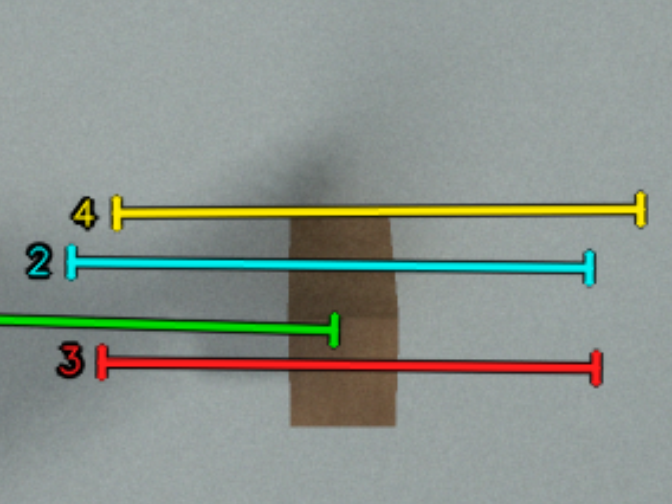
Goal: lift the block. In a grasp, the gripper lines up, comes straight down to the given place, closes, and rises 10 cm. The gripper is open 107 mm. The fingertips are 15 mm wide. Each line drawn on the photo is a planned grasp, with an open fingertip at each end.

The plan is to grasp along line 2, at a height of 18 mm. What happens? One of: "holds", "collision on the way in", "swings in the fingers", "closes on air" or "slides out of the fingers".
holds
